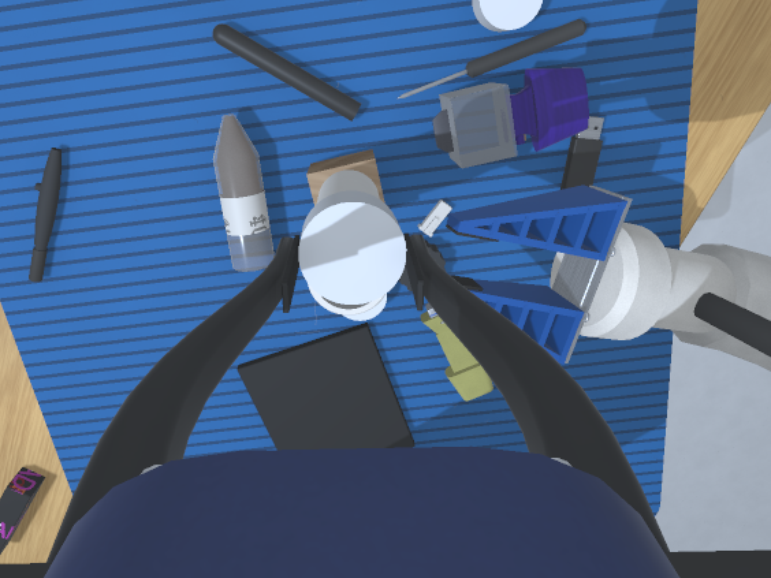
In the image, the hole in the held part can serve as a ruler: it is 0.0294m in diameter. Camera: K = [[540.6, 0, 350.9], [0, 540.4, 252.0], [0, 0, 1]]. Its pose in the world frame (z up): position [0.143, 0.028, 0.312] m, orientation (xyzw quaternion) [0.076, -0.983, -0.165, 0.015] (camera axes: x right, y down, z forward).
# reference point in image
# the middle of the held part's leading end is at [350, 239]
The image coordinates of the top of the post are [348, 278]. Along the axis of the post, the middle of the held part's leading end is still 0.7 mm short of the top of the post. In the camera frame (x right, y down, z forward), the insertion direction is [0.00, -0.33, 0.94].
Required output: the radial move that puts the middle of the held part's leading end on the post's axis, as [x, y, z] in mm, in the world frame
[-1.5, 13.9, 0.0]
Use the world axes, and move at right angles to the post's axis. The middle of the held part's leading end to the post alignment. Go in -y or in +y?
+y
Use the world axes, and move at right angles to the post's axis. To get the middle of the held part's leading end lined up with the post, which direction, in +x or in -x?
-x
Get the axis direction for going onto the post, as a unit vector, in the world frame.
[0.00, 0.00, -1.00]
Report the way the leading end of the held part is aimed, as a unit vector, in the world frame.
[0.02, 0.03, -1.00]
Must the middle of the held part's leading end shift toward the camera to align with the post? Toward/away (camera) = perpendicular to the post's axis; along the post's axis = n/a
no
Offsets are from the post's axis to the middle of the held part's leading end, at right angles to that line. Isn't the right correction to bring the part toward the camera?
No
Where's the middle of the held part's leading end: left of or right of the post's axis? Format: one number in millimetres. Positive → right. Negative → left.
+1
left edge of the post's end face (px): [308, 278]
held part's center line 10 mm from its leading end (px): [351, 248]
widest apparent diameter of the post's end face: 80 px
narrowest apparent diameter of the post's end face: 74 px
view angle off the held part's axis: 17°
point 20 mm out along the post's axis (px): [348, 302]
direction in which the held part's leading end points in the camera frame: [-0.03, -0.31, 0.95]
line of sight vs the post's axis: 22°
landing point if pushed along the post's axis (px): [350, 238]
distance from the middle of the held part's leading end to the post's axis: 14 mm
